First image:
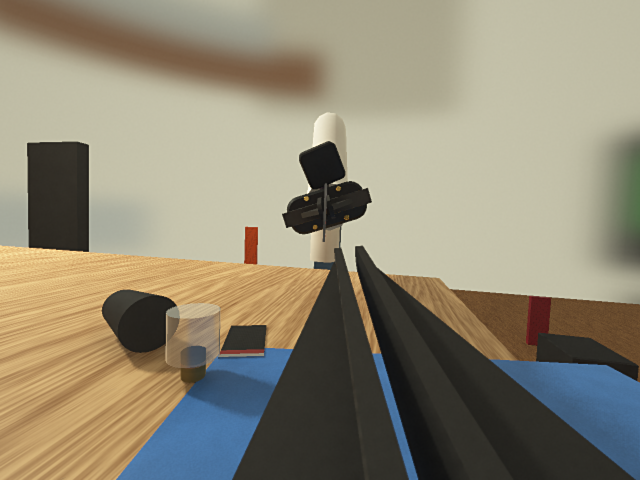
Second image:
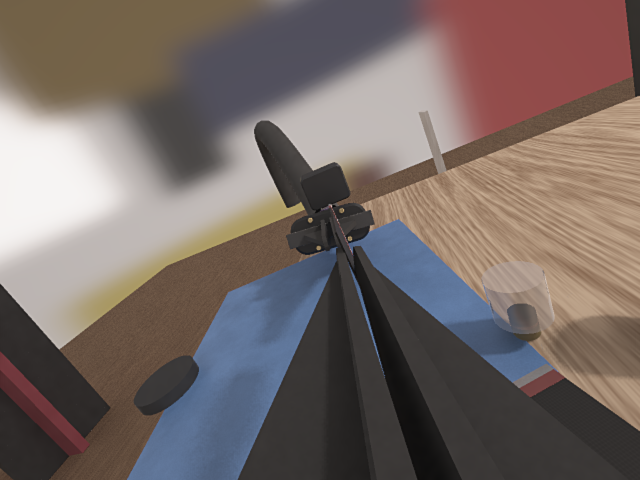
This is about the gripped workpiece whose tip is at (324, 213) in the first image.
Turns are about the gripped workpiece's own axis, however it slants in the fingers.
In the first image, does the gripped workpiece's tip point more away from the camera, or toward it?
toward

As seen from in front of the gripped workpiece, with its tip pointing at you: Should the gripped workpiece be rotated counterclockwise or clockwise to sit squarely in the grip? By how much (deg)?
19° counterclockwise

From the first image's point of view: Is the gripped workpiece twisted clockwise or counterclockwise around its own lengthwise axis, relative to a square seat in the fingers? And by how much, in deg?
19° clockwise

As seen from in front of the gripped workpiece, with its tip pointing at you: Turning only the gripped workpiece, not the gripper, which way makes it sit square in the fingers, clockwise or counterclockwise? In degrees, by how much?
19° counterclockwise

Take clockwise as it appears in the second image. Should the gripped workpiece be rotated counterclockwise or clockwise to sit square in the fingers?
clockwise
